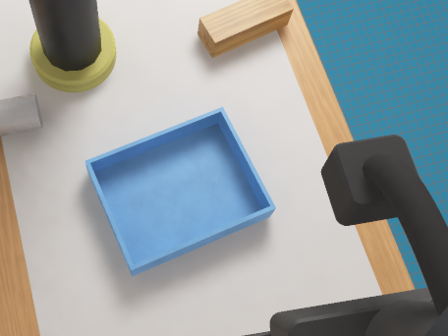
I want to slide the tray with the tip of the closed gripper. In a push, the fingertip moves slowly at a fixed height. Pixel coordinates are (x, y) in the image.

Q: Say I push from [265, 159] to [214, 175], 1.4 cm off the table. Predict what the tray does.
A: It slides along with almost no turn.
